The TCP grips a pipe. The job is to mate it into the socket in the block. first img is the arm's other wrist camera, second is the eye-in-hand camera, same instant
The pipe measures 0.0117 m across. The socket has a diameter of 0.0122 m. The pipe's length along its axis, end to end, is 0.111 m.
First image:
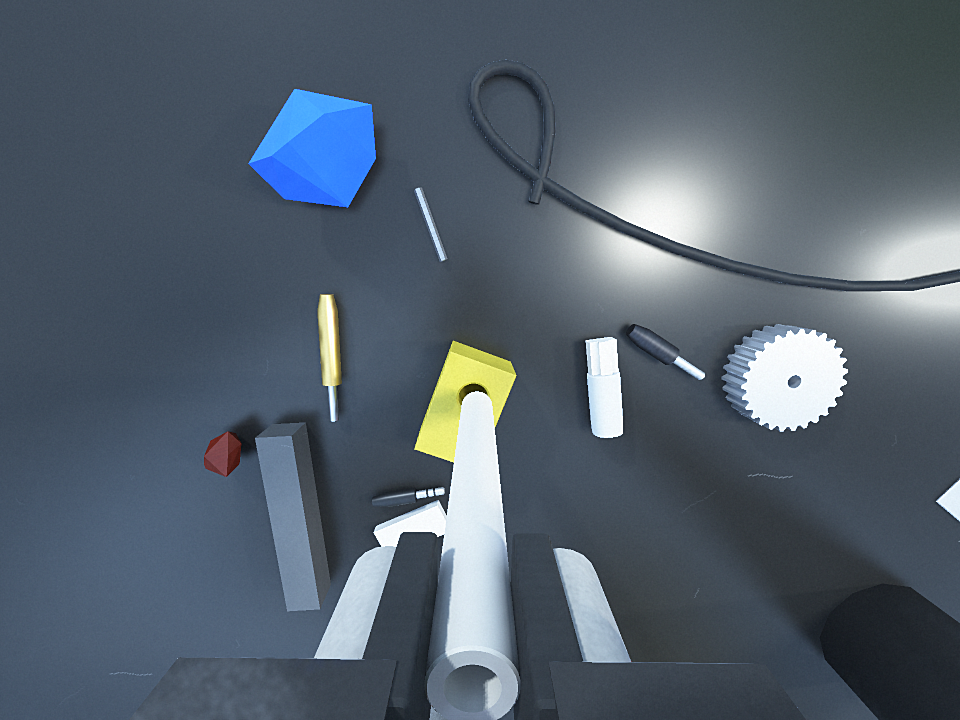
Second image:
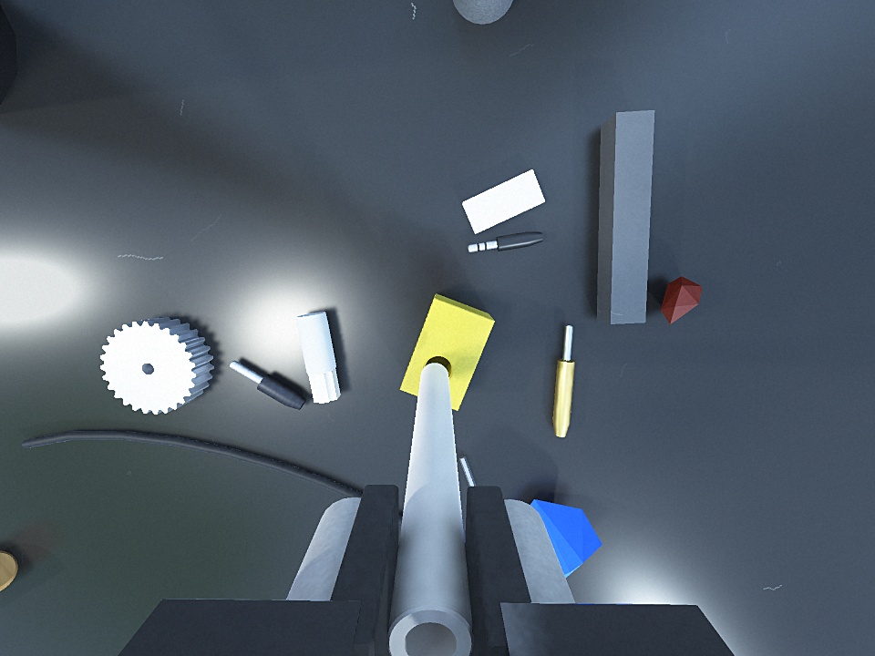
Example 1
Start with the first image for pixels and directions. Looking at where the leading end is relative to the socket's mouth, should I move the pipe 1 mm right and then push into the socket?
Not yet. That move goes the wrong way. Move the pipe 1 mm left. Then guide it straight in.
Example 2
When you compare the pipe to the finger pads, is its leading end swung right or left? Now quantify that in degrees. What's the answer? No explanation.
0°
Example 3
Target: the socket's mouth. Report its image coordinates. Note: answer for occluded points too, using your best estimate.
(473, 398)
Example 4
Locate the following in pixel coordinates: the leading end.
(476, 406)
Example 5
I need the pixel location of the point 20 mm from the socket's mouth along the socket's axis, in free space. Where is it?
(473, 416)
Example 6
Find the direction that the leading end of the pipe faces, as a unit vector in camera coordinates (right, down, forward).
[0.00, -0.20, 0.98]
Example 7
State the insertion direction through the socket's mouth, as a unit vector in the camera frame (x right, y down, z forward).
[-0.02, -0.22, 0.97]
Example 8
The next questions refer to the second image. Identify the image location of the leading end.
(434, 376)
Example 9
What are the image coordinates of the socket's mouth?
(438, 369)
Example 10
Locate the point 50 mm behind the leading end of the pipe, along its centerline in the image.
(433, 431)
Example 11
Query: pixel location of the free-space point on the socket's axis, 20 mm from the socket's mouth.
(437, 384)
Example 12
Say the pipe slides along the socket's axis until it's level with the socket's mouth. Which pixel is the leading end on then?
(435, 369)
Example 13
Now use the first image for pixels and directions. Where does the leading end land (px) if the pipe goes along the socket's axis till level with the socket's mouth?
(476, 398)
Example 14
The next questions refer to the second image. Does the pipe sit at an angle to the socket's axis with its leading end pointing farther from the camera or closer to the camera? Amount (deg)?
closer, 1°
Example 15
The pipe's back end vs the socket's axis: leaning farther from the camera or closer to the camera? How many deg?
farther, 1°
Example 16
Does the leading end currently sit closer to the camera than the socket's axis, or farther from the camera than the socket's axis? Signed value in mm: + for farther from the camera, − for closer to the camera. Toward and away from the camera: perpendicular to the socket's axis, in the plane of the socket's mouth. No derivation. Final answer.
0
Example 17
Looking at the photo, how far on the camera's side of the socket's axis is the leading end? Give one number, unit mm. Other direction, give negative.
0
